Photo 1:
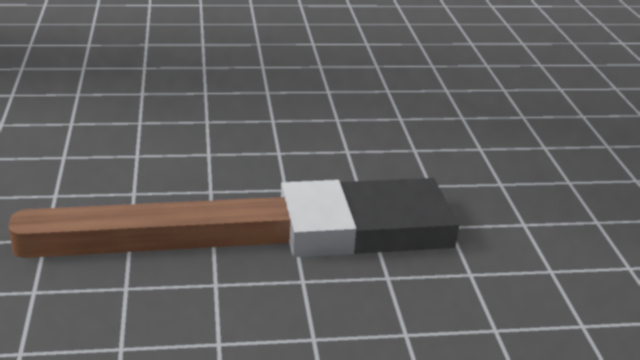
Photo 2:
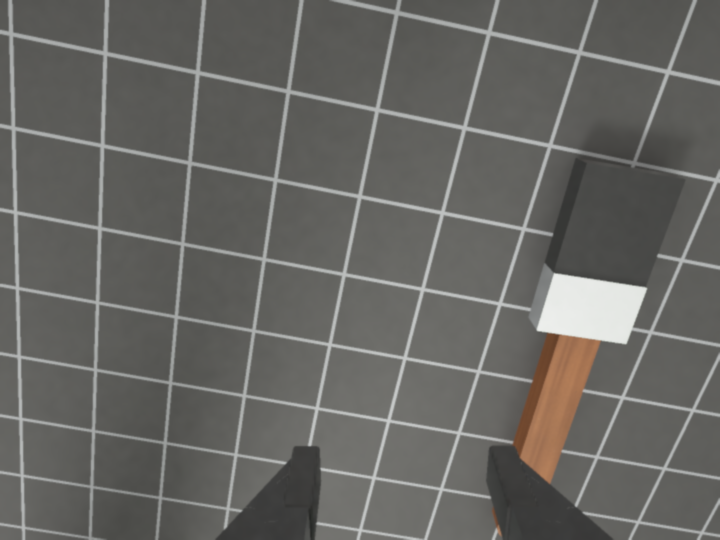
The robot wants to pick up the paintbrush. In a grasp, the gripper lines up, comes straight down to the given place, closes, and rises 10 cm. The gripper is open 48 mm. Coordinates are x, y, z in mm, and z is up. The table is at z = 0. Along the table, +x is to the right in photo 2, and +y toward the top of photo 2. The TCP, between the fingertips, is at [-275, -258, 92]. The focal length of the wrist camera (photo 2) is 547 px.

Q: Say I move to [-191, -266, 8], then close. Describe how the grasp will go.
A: It's held firmly, and lifts cleanly.

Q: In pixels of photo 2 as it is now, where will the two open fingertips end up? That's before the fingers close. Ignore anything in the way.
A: [528, 347] and [639, 347]

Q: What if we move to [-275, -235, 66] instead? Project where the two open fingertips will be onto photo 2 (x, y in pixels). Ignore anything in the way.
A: [325, 346] and [475, 345]

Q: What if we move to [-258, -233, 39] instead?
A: [375, 307] and [507, 307]

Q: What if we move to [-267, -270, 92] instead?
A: [347, 497] and [509, 497]

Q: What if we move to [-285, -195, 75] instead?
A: [283, 237] and [455, 235]
